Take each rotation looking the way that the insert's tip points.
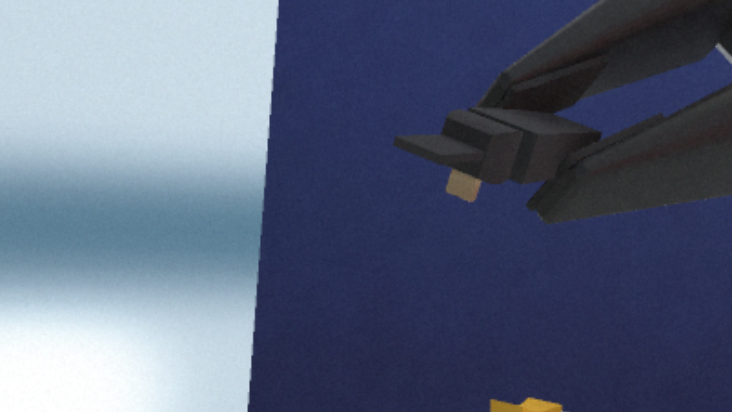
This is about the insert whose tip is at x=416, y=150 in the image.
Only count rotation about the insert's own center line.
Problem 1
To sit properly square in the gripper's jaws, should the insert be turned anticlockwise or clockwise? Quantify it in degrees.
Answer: 29° anticlockwise
